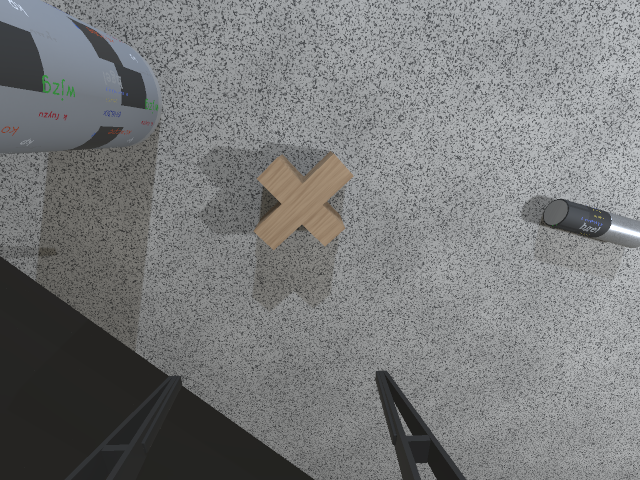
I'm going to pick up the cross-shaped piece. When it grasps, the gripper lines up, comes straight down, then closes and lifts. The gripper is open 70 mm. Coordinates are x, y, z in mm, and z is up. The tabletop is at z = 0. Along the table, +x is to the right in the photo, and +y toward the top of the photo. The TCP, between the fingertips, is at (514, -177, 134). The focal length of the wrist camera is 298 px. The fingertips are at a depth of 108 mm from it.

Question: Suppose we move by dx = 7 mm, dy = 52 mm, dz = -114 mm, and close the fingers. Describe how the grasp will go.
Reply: It's held firmly, and lifts cleanly.

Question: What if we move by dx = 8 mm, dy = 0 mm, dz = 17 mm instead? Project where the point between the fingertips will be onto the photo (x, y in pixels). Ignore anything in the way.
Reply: (299, 417)

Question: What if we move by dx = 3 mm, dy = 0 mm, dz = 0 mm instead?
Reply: (288, 377)
